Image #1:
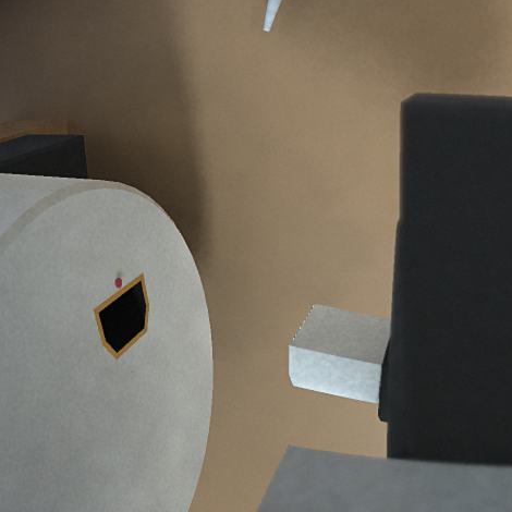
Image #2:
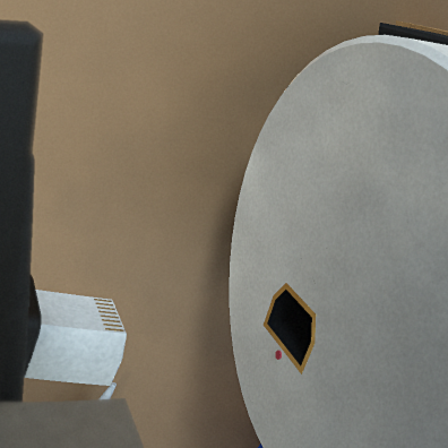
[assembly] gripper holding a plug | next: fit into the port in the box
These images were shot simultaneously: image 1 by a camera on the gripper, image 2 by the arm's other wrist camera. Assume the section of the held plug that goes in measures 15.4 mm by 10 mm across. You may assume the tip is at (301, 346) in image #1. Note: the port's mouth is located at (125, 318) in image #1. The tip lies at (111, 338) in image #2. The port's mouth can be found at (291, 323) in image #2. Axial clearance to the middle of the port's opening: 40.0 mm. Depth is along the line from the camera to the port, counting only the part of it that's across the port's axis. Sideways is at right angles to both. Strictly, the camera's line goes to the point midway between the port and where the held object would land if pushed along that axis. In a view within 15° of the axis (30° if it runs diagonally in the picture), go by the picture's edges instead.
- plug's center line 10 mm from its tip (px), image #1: (354, 357)
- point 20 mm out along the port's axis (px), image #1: (205, 332)
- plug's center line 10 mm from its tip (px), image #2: (59, 332)
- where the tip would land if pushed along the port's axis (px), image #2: (291, 323)
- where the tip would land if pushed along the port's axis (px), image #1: (125, 318)
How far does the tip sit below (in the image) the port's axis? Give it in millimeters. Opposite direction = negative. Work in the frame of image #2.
0.0
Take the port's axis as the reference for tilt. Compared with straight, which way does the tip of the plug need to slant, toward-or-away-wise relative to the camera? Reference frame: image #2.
Toward the camera
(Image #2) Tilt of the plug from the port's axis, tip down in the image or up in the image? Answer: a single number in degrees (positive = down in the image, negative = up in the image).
7
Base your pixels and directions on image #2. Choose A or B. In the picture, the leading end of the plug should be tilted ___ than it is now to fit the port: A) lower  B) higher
B
